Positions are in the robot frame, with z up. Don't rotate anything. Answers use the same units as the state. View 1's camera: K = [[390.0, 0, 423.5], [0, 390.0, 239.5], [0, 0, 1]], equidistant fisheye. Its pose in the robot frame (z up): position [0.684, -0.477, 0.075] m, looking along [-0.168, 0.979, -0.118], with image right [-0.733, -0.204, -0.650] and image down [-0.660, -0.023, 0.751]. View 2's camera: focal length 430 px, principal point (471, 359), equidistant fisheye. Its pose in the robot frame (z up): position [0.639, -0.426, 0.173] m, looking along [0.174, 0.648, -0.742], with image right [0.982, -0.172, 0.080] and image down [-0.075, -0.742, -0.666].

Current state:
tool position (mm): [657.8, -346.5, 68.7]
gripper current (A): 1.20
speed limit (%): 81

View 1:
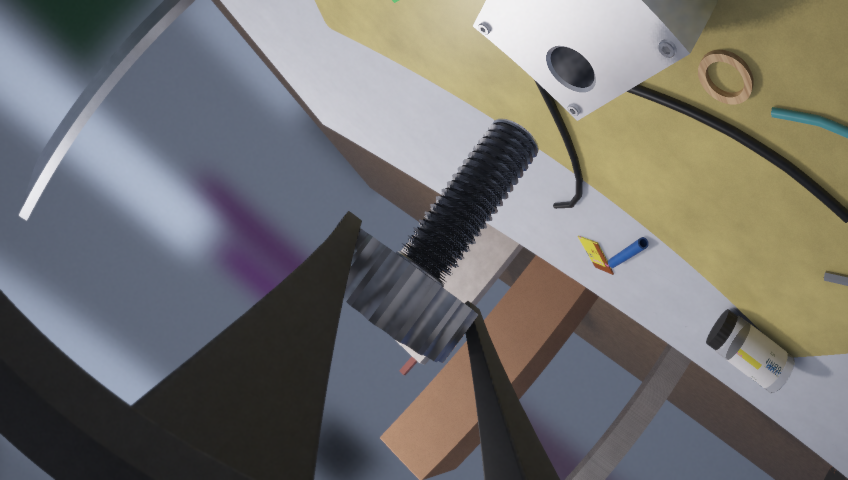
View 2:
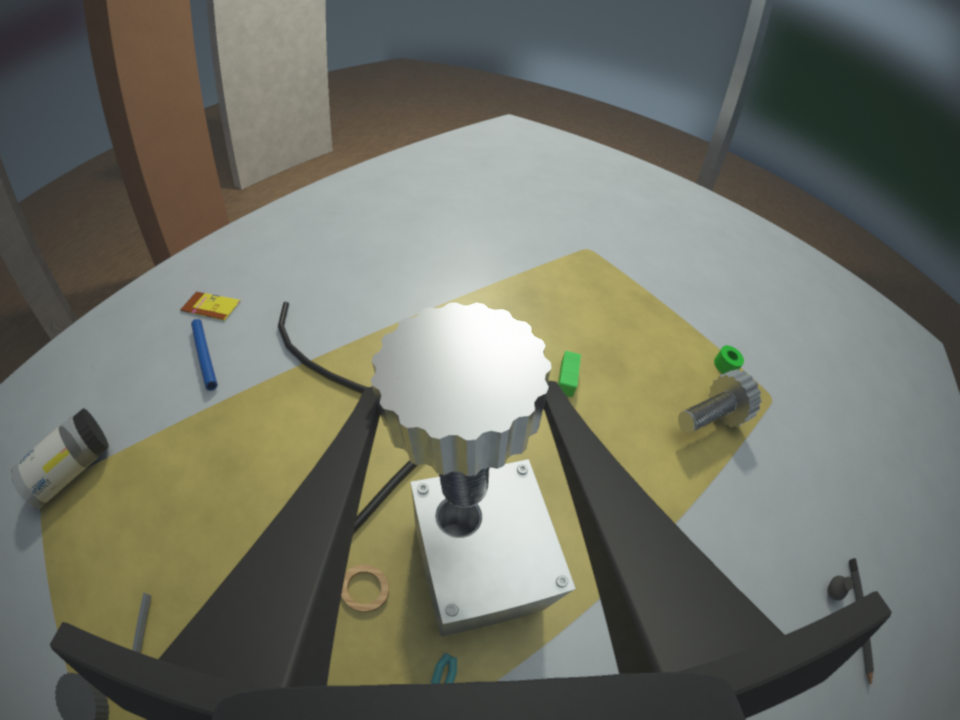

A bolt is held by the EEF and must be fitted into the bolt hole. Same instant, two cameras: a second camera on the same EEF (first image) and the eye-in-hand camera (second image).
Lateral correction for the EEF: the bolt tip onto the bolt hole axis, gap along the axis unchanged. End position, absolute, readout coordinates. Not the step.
[658.2, -343.4, 68.7]
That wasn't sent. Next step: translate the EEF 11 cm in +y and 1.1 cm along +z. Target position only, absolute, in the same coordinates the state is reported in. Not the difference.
[657.8, -236.5, 79.7]
